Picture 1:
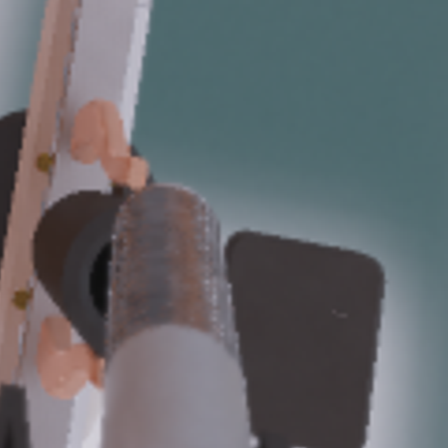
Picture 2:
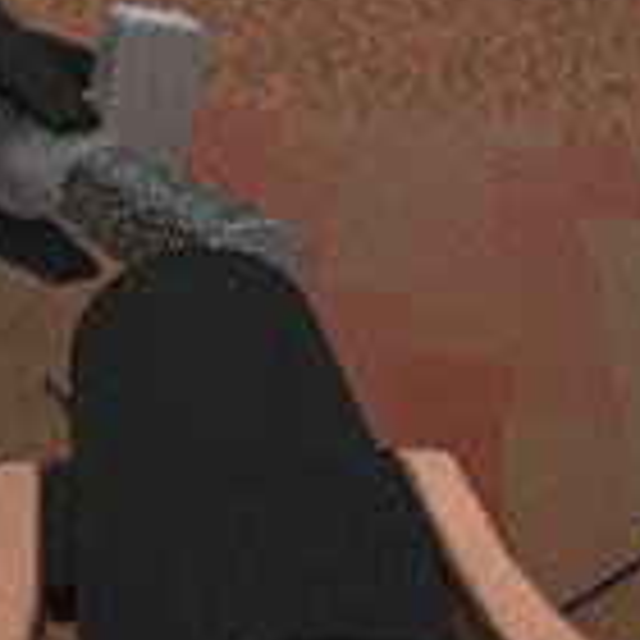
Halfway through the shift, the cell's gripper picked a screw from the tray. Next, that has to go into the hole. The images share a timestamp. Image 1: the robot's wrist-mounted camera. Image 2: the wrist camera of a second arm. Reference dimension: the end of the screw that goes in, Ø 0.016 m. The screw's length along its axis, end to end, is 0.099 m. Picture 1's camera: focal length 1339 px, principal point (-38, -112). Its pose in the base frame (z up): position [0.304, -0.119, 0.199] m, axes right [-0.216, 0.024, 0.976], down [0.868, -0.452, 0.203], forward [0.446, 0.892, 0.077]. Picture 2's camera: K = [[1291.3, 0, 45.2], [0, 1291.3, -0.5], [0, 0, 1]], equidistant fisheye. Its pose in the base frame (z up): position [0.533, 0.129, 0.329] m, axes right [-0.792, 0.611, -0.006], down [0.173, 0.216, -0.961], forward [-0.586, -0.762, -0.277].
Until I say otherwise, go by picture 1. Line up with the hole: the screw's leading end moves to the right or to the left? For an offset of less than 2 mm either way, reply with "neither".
neither
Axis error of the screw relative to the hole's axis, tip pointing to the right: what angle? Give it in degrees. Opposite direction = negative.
9
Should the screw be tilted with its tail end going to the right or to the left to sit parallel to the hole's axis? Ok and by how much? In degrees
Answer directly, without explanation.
9° right
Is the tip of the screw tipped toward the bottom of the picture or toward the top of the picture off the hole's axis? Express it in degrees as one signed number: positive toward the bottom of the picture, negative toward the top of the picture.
-16
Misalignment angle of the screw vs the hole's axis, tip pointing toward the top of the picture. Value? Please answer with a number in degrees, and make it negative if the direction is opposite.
16
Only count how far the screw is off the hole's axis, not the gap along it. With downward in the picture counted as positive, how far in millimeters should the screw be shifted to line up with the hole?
+9.9 mm
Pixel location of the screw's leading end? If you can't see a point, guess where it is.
(166, 231)
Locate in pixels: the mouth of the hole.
(141, 284)
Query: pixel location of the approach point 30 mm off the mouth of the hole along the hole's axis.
(172, 305)
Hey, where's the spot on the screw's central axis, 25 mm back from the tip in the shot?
(169, 298)
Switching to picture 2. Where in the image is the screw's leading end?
(256, 282)
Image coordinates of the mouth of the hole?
(196, 364)
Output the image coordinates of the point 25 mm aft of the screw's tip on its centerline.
(173, 233)
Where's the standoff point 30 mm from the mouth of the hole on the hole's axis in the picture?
(170, 255)
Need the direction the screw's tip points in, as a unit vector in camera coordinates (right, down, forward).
[0.31, 0.07, -0.95]
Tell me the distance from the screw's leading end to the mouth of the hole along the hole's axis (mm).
23.9
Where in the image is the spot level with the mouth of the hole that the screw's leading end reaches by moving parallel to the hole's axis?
(291, 372)
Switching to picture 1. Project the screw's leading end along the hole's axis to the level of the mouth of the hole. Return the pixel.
(142, 223)
